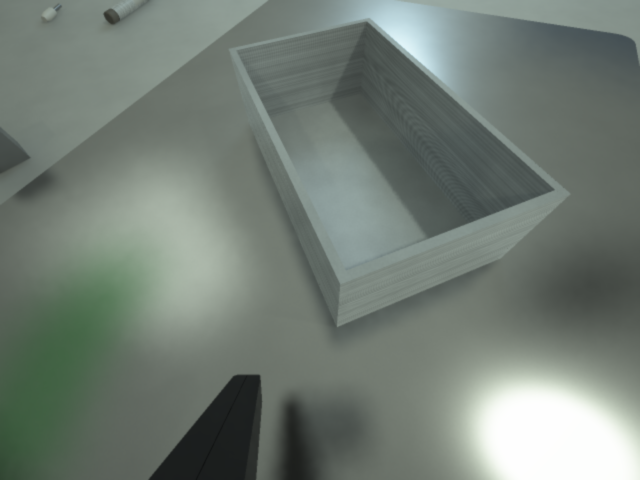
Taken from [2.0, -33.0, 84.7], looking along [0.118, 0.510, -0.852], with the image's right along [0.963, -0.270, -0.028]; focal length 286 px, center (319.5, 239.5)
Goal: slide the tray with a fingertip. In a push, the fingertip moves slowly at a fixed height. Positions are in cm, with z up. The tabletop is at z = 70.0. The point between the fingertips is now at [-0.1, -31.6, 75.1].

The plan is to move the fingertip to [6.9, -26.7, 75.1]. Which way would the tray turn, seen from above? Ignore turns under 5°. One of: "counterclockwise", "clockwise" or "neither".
counterclockwise

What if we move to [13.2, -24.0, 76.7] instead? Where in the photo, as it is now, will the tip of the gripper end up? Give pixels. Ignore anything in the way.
[512, 107]

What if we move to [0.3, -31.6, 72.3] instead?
[277, 388]

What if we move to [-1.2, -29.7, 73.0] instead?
[227, 346]

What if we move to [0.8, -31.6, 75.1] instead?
[279, 375]

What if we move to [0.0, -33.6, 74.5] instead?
[267, 463]

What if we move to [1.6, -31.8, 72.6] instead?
[310, 382]

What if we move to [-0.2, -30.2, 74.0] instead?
[249, 346]
